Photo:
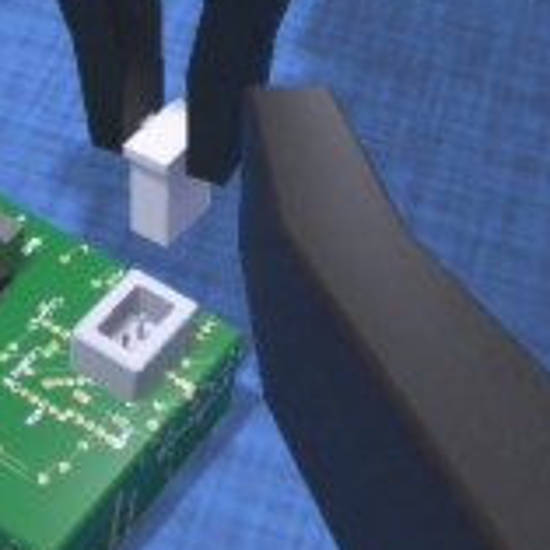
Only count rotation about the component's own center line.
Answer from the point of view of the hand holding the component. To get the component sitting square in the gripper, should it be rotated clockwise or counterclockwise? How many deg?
10° counterclockwise
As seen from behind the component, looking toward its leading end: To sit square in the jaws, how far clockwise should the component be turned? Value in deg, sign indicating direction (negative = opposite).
-10
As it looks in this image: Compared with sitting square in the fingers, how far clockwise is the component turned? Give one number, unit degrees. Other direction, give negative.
10
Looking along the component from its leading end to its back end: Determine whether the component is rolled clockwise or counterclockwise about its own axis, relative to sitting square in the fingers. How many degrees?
10° counterclockwise
